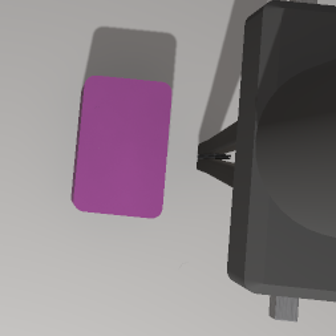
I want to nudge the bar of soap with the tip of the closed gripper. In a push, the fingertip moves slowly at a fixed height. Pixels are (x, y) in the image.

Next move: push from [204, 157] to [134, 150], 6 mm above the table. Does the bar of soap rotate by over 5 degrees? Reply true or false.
false
